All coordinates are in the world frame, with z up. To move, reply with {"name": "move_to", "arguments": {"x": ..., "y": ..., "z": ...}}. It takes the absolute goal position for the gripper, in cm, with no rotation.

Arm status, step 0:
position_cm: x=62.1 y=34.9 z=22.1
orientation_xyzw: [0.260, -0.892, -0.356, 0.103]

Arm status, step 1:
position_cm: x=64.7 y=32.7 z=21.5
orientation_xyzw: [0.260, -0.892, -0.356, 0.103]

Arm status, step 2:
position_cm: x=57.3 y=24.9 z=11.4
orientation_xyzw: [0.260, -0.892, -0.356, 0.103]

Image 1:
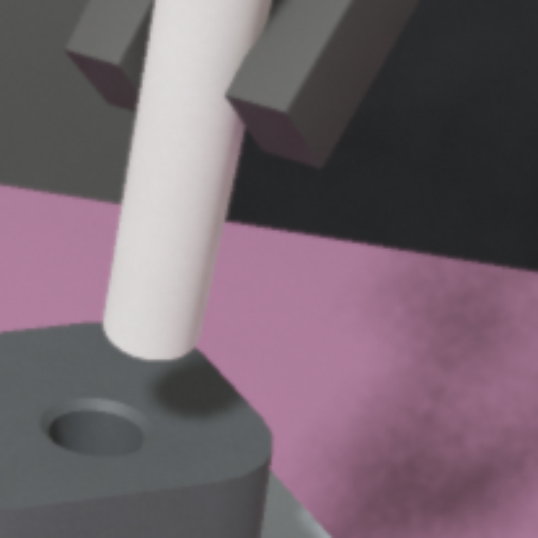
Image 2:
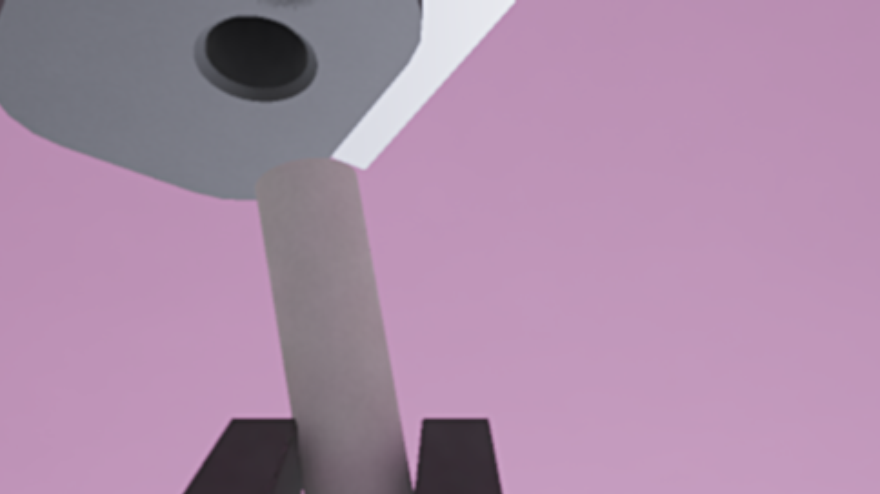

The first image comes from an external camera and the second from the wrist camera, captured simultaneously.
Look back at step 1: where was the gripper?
x=64.7 y=32.7 z=21.5
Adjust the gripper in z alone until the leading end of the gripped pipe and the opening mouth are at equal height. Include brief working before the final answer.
Now at x=57.3 y=24.9 z=11.4
Move by x=0.0 y=0.0 z=-1.6
x: 57.3 + 0.0 = 57.3
y: 24.9 + 0.0 = 24.9
z: 11.4 - 1.6 = 9.8
Final answer: {"name": "move_to", "arguments": {"x": 57.3, "y": 24.9, "z": 9.8}}
